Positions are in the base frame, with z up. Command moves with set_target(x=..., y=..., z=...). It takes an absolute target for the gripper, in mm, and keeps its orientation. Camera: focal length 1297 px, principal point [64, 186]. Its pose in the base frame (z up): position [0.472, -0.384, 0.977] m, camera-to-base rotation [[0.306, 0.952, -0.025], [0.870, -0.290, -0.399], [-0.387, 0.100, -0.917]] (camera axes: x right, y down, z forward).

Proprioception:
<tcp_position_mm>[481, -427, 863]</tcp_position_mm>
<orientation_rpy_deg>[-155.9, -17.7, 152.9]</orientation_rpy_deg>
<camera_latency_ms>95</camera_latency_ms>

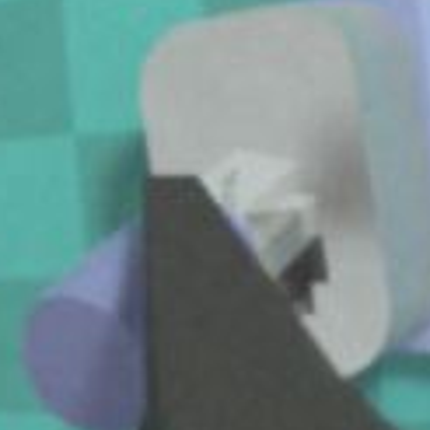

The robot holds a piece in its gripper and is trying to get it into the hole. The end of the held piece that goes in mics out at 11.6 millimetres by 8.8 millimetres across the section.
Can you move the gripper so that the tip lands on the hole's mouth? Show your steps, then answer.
Now at [481, -427, 863]
Move by [7, -3, -9]
x: 481 + 7 = 488
y: -427 - 3 = -430
z: 863 - 9 = 854
So: set_target(x=488, y=-430, z=854)

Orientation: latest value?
[-155.9, -17.7, 152.9]
